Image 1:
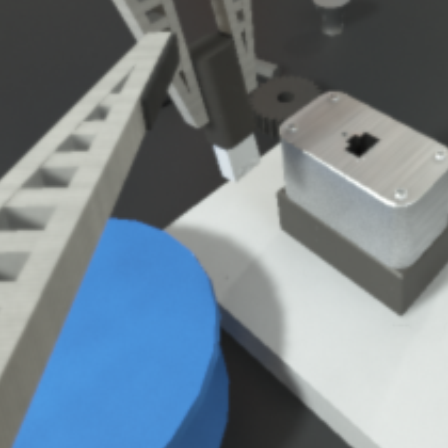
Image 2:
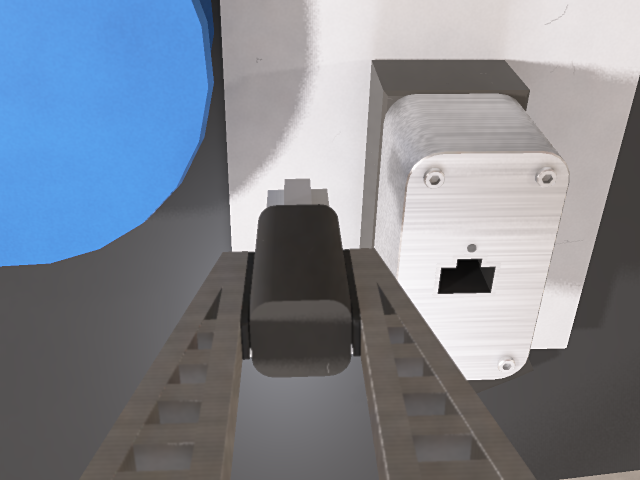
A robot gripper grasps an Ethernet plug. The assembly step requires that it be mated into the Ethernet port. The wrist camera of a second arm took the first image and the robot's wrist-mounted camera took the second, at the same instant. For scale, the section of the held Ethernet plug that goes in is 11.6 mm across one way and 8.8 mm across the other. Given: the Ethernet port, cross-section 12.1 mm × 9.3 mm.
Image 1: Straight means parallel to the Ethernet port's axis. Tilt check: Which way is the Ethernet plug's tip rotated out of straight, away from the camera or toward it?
The tip is rotated 4° toward the camera.

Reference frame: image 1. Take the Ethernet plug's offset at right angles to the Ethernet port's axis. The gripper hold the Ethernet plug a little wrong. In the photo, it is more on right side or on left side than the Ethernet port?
Left side

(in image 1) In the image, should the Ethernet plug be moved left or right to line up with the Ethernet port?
Right

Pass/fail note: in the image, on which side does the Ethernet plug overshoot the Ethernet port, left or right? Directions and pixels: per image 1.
Left

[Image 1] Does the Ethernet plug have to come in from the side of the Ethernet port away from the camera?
No

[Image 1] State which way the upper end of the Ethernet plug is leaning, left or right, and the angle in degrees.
Left, 6 degrees

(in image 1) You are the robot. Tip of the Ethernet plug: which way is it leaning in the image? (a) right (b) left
a

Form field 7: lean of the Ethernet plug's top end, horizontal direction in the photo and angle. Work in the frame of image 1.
Left, 6°
